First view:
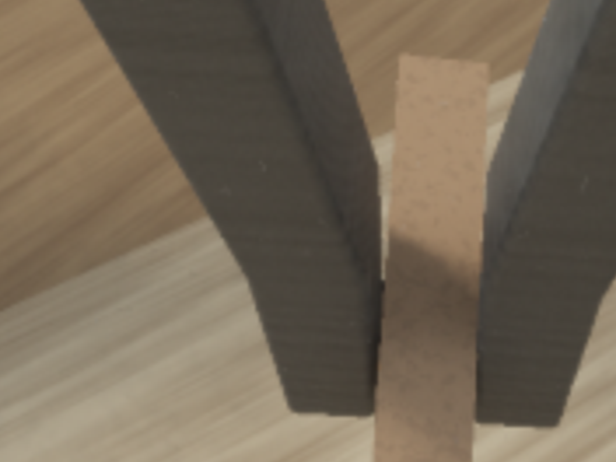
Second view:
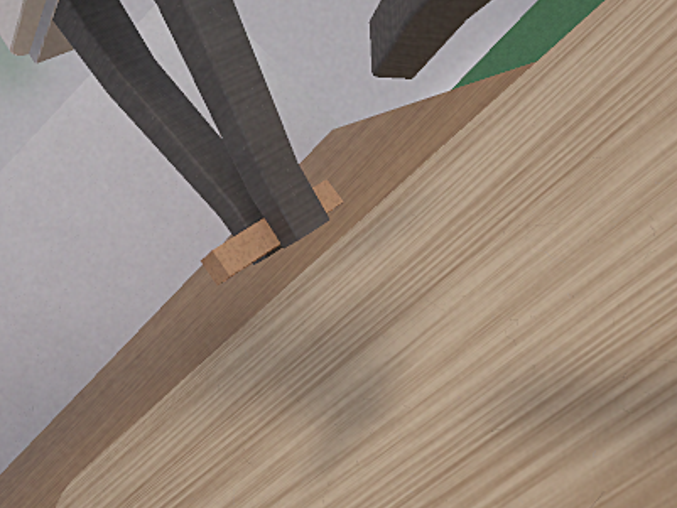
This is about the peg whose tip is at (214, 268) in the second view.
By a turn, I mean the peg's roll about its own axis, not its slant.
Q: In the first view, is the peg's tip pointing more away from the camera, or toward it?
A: away
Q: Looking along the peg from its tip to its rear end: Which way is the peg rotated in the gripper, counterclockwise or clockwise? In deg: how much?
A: 4° counterclockwise
